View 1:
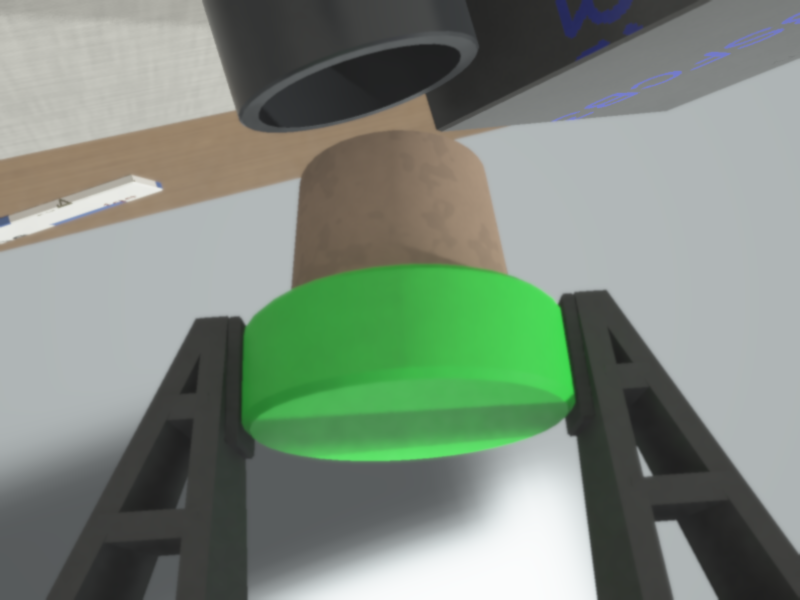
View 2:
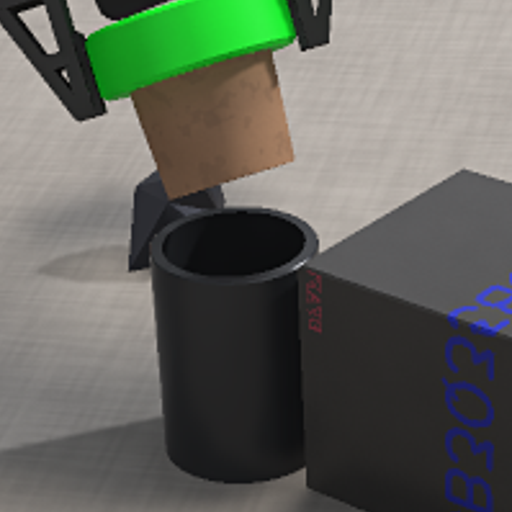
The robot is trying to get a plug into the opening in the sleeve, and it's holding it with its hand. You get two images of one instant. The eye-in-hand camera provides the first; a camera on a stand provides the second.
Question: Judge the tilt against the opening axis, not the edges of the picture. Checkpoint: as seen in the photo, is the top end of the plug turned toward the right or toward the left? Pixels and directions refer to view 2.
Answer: left

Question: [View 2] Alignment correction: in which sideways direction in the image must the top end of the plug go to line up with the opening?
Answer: Right

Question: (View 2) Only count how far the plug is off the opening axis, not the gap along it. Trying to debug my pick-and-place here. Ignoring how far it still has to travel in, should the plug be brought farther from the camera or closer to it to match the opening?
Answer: Farther

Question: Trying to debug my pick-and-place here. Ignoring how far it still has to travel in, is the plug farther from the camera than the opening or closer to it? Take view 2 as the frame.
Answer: Closer

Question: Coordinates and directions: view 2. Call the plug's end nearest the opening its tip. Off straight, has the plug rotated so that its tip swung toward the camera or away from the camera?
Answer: Toward the camera

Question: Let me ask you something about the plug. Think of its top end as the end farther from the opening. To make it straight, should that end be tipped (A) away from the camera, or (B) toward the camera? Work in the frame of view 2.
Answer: B
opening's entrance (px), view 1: [360, 89]
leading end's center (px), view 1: [393, 187]
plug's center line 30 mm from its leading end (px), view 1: [406, 381]
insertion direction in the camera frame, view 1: [-0.29, -0.96, -0.02]
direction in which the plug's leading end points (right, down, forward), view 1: [-0.06, -0.91, 0.40]
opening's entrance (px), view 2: [233, 243]
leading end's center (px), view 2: [232, 180]
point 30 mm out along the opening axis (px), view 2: [225, 109]
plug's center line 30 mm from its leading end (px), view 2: [189, 37]
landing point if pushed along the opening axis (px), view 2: [236, 245]
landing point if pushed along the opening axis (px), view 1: [363, 90]

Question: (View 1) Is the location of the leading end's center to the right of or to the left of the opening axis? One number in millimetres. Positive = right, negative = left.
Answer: 0.4
